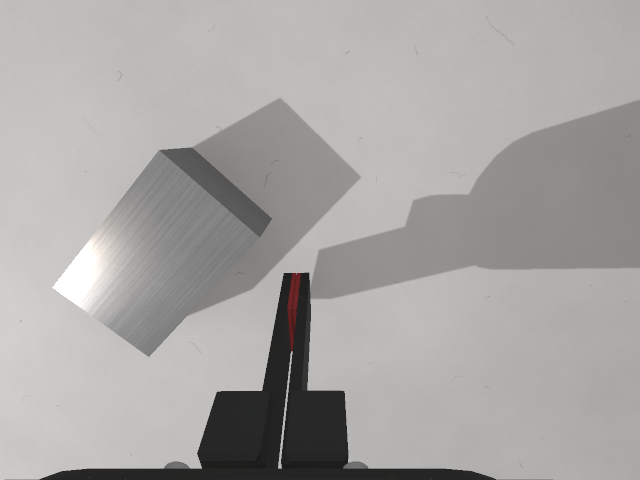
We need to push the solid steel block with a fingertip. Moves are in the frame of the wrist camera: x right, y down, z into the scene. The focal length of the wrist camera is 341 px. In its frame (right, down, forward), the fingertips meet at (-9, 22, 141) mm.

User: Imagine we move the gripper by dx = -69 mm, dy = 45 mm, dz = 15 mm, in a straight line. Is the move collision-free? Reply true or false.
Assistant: true
